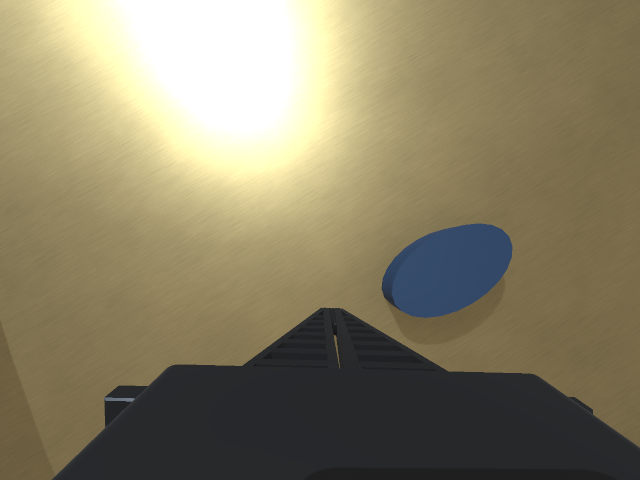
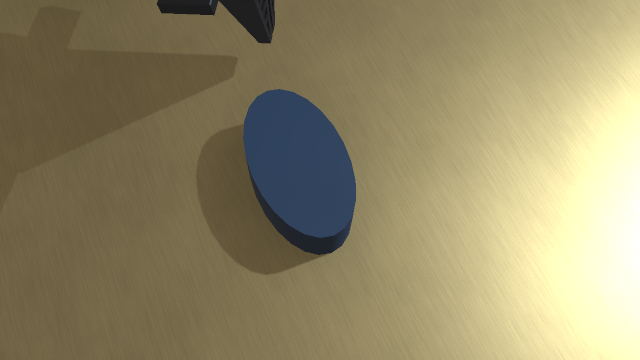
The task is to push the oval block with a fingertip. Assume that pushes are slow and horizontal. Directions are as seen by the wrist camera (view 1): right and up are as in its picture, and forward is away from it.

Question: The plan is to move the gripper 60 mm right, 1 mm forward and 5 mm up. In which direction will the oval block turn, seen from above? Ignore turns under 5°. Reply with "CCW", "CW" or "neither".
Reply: CCW

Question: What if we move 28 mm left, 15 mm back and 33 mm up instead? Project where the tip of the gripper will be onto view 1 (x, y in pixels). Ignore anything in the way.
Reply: (283, 263)

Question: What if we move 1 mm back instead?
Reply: (331, 313)
